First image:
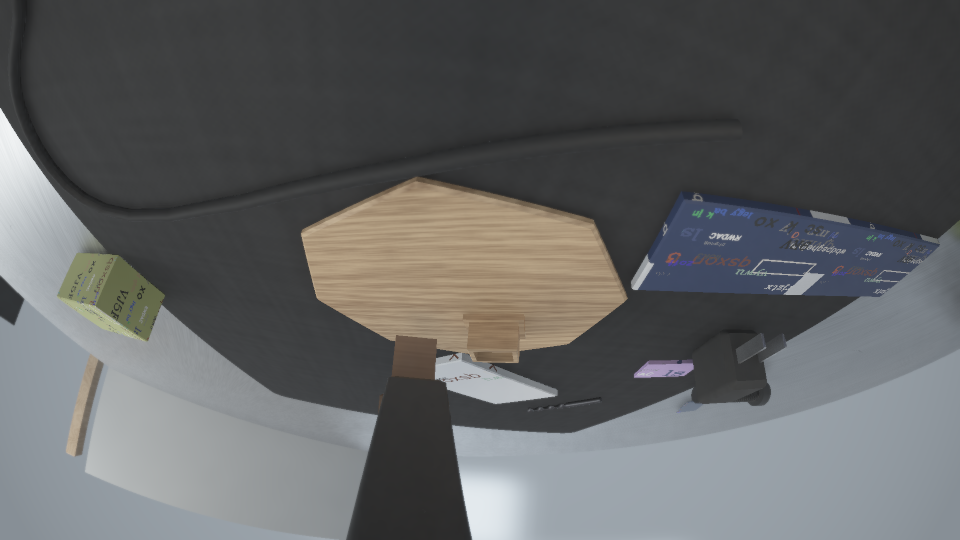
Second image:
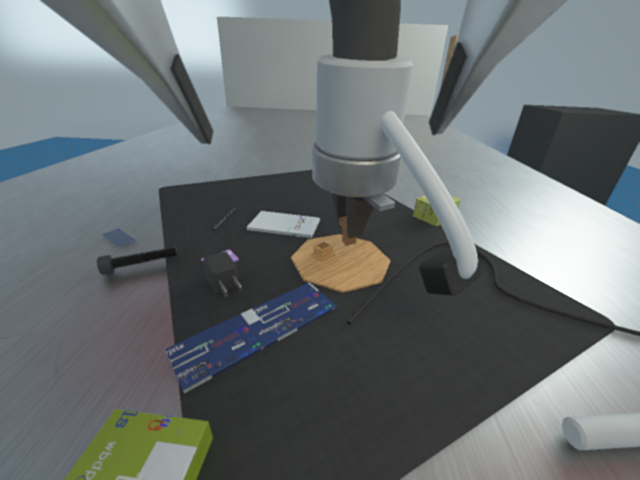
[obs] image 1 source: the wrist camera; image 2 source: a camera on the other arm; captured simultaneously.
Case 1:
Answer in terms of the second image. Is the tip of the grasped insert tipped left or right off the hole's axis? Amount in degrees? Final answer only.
0 degrees

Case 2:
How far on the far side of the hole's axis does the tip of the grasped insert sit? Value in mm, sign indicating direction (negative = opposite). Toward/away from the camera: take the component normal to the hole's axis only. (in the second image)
+6.8

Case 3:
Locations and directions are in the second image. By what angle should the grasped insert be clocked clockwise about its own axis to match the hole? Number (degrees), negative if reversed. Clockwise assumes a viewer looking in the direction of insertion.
-18
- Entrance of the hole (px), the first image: (493, 356)
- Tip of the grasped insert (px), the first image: (415, 343)
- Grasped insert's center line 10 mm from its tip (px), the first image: (413, 372)
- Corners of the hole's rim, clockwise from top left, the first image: (472, 351), (512, 352), (513, 361), (476, 360)
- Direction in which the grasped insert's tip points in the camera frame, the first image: [0.00, -0.81, 0.58]
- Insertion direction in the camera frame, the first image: [0.07, -0.85, 0.52]
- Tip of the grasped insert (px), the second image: (348, 242)
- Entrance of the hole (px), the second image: (323, 245)
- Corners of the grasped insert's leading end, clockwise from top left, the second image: (341, 241), (351, 238), (356, 243), (346, 246)
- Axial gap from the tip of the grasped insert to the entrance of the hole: 1.9 mm
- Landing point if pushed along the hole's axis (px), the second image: (348, 243)
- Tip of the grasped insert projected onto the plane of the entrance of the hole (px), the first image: (416, 338)

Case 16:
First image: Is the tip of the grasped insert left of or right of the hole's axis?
Left

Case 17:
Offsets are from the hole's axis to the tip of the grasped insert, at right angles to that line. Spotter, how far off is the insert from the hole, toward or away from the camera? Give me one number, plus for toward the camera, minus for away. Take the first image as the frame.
+11.1 mm

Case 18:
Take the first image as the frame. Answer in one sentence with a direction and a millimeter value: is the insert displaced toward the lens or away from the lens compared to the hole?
It is displaced 11.1 mm toward the lens.

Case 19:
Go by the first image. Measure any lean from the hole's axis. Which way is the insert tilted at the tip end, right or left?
Left

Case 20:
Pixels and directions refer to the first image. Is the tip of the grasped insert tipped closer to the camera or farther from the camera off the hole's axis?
Farther

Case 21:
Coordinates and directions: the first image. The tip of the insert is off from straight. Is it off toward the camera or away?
away
